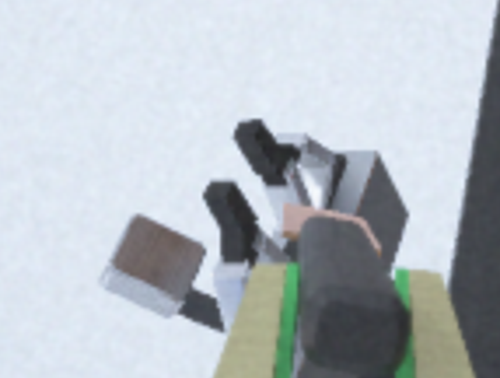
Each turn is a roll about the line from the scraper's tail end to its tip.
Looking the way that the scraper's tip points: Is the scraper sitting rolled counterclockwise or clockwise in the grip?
clockwise

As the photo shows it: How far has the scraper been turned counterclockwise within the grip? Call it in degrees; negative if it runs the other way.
-9

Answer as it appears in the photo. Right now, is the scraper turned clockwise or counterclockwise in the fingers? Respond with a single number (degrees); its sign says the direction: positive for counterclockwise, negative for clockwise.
-9
